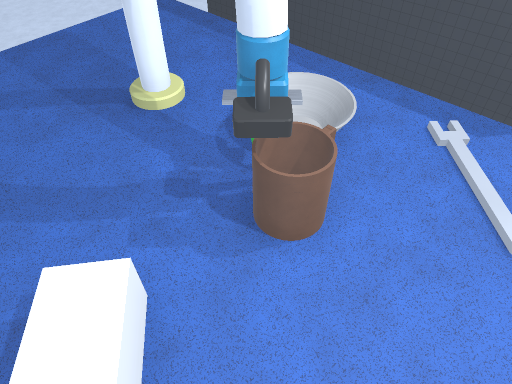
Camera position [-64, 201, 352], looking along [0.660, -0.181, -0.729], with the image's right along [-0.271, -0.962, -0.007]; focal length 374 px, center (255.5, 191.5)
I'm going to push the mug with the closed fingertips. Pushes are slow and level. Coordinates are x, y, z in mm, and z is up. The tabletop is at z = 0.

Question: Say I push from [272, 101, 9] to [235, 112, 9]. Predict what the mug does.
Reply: It slides, and turns counterclockwise by about 20° (seen from above).
